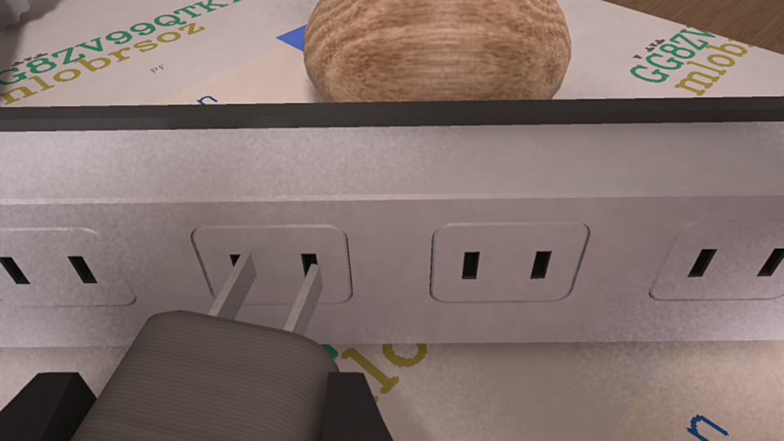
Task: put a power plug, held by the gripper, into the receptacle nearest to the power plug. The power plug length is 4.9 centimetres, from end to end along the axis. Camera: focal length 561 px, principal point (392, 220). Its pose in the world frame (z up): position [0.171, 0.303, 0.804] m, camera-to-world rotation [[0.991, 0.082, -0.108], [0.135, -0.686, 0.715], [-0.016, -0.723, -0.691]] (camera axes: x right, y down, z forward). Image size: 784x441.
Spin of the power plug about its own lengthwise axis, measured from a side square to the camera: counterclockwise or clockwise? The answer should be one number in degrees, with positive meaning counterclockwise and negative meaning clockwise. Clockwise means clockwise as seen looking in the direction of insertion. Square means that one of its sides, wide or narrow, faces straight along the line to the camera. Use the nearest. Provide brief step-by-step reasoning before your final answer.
Across its leading end, its midline runs from (246, 261) to (322, 275)
Square to the camera, that would run from (246, 251) to (320, 284)
So it's rolled about 23° counterclockwise
=> 23
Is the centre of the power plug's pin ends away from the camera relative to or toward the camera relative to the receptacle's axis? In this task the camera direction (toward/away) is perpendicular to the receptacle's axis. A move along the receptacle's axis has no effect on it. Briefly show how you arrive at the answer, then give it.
Leading end at (283, 268), receptacle at (275, 268)
Gap along the axis ≈ 1.8 mm
Pushed straight in, it lands at (285, 260)
Its miss has a component of 8.6 px toward the camera
Scale that way ≈ 3.63 px/mm
Offset = 8.6 / 3.63 = 2.4 mm
=> Toward
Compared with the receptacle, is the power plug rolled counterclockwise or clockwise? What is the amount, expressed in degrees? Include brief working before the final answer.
Across its leading end, its midline runs from (246, 261) to (322, 275)
Matched to the receptacle, that would run from (246, 261) to (322, 274)
So it's rolled about 1° clockwise
=> Clockwise, 1 deg
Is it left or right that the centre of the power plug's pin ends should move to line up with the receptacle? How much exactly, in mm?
Left, 1.4 mm
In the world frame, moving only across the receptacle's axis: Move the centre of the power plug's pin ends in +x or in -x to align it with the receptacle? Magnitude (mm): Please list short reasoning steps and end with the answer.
Move right ≈ -1.4 mm, along [0.95, 0.13, -0.27]
Move away from the camera ≈ 2.4 mm, along [-0.27, -0.04, -0.96]
x: -1.4 × 0.95 + 2.4 × -0.27 = -2.0 mm
=> -x, 2.0 mm
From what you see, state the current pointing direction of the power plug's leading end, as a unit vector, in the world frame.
[0.09, 0.99, 0.04]
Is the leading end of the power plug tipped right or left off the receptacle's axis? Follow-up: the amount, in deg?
Right, 12 deg
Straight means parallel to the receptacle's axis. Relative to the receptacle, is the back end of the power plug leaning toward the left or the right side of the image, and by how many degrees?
Toward the left side, 12 degrees
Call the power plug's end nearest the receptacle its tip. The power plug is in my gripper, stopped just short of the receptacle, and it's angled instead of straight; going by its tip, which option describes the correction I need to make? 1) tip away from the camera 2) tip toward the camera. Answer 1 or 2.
1
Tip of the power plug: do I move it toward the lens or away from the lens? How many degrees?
Away from the lens, 6°
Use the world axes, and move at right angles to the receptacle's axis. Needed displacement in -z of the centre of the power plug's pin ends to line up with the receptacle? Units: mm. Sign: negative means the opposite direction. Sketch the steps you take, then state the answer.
Move right ≈ -1.4 mm, along [0.95, 0.13, -0.27]
Move away from the camera ≈ 2.4 mm, along [-0.27, -0.04, -0.96]
z: -1.4 × -0.27 + 2.4 × -0.96 = -1.9 mm
=> 1.9
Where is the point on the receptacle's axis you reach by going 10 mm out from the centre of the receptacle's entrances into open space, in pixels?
(267, 312)
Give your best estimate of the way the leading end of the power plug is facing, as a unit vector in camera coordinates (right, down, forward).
[0.23, -0.70, 0.68]
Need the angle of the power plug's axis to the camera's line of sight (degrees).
56 deg
